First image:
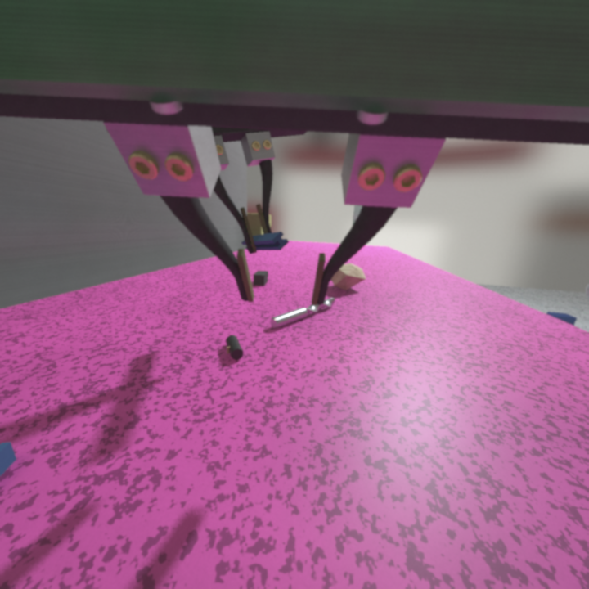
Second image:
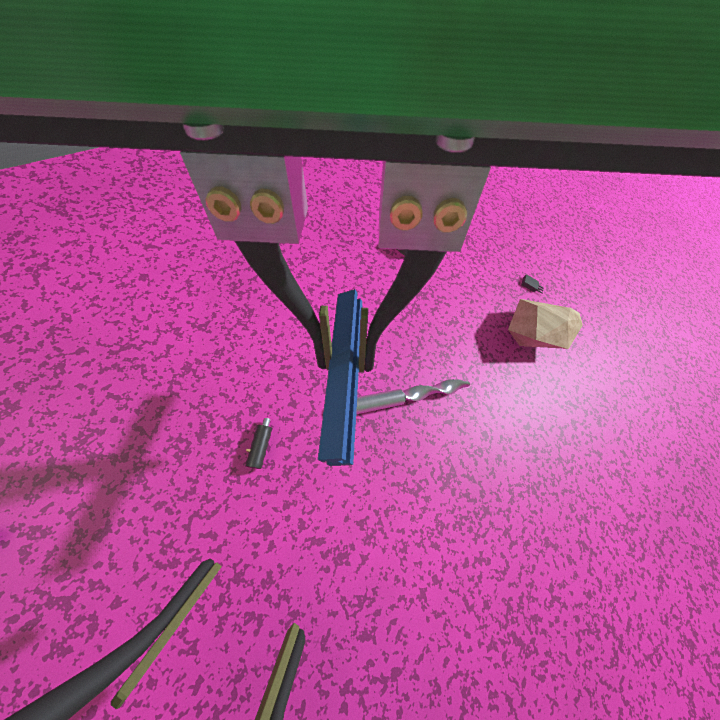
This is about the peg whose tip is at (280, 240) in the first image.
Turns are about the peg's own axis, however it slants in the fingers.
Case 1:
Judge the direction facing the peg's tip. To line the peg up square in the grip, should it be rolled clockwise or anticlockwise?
clockwise
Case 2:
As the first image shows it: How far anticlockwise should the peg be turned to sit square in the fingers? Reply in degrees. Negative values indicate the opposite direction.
-25
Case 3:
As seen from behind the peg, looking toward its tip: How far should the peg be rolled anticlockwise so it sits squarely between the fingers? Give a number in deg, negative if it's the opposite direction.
+25
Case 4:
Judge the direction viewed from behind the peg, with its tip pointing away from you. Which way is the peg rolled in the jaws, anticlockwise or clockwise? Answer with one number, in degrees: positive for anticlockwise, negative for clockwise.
-25
